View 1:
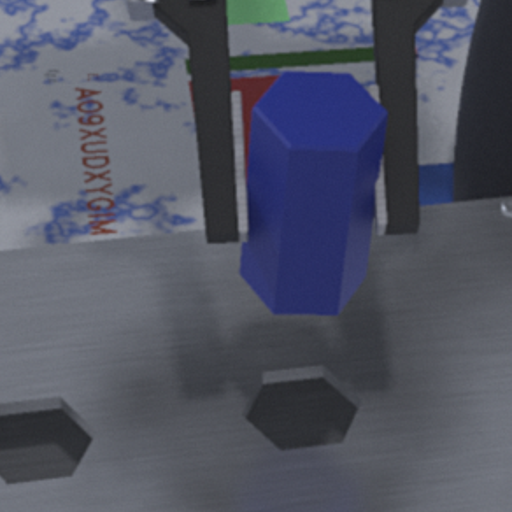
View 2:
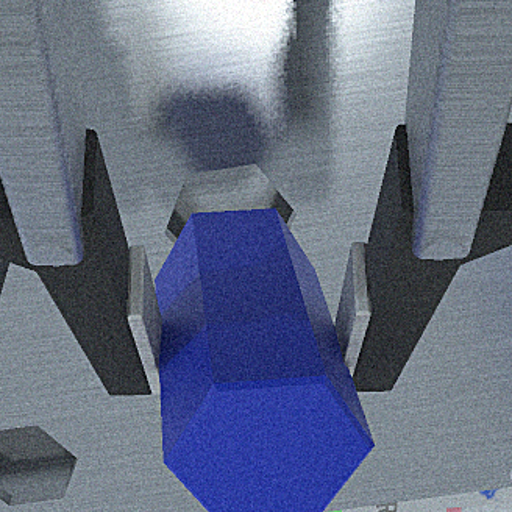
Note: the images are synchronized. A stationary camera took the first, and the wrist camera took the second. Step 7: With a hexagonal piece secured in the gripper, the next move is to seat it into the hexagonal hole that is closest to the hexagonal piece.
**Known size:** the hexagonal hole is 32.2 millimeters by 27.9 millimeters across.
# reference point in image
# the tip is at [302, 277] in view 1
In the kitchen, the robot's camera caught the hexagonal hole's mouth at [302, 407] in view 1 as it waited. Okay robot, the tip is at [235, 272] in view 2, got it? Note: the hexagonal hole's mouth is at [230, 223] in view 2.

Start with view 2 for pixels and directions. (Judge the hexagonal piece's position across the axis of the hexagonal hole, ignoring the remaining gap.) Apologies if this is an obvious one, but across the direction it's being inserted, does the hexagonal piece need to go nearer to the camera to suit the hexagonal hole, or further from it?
further
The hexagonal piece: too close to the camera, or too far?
Too close
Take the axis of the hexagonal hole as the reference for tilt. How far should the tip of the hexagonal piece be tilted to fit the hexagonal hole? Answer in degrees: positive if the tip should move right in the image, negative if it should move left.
+3°
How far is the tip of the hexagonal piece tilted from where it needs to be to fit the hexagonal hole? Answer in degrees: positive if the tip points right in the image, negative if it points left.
-3°
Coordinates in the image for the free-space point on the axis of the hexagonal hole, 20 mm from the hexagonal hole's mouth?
[233, 263]
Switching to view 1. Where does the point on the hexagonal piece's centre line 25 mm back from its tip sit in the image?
[310, 205]
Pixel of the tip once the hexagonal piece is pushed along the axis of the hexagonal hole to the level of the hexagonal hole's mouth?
[300, 384]
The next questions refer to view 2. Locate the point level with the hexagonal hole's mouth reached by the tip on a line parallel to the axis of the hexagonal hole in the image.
[229, 191]
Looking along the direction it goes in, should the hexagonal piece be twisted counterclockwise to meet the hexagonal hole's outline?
Yes.
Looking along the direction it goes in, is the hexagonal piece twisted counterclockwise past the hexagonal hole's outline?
No.
